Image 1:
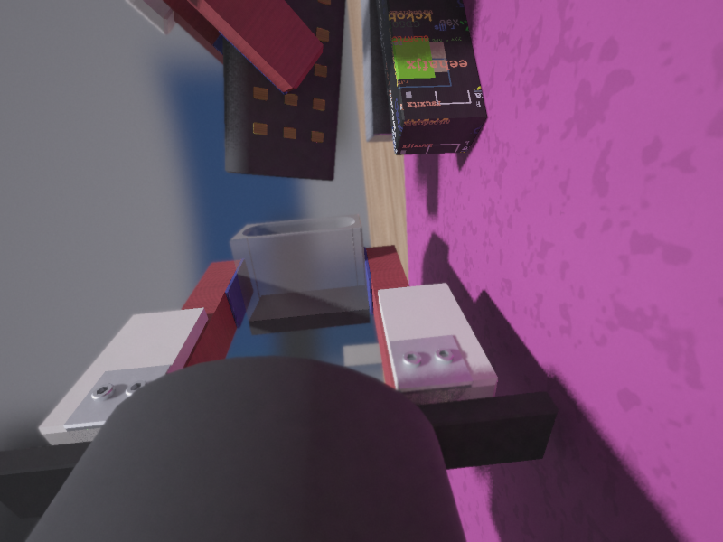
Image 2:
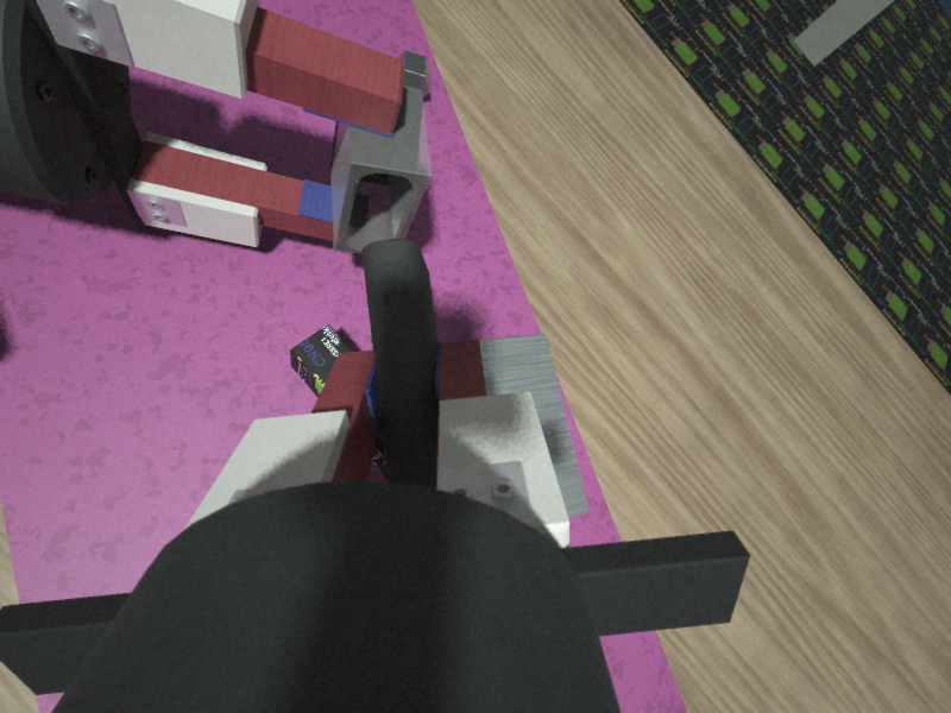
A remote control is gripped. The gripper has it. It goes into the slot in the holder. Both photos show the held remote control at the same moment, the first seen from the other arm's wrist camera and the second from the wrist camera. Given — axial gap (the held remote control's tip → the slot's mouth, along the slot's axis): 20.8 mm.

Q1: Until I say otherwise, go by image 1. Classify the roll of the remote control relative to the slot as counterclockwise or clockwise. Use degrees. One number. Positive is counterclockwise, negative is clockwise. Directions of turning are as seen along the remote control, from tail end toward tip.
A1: 24

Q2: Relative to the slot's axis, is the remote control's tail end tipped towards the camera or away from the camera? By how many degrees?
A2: Away, 3°

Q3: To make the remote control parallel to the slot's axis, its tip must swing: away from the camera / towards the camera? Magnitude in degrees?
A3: Away, 3°

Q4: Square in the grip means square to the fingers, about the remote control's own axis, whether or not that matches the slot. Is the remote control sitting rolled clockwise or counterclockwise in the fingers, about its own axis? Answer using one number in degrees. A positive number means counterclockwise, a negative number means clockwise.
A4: 0

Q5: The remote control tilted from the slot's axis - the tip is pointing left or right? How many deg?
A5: Left, 11°

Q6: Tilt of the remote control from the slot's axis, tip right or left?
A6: Left

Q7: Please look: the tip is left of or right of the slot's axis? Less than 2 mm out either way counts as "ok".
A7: Left

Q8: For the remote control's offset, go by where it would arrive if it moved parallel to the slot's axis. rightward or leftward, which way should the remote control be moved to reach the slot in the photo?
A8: rightward

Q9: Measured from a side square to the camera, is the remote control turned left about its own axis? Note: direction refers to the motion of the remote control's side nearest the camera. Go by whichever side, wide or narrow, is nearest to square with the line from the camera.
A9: No

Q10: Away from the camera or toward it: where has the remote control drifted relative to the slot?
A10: Away from it

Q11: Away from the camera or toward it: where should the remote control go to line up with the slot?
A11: Toward it
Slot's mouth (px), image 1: x=299, y=225
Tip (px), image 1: x=282, y=176
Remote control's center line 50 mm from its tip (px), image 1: x=285, y=43
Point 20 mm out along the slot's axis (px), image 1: x=292, y=178
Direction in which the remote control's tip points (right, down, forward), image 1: [-0.09, 0.96, 0.28]
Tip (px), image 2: x=398, y=261
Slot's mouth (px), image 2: x=377, y=217
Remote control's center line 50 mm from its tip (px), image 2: x=415, y=401
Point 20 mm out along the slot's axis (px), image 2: x=381, y=265
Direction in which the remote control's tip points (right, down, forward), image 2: [-0.14, -0.99, 0.10]
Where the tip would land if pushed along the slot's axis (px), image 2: x=394, y=211
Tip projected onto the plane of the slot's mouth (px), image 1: x=290, y=224

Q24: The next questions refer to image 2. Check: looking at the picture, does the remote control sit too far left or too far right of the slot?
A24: Too far right

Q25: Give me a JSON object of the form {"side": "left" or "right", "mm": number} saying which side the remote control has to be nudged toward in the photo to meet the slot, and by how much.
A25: {"side": "left", "mm": 6}

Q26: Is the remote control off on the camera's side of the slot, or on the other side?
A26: the camera's side

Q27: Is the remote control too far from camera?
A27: No
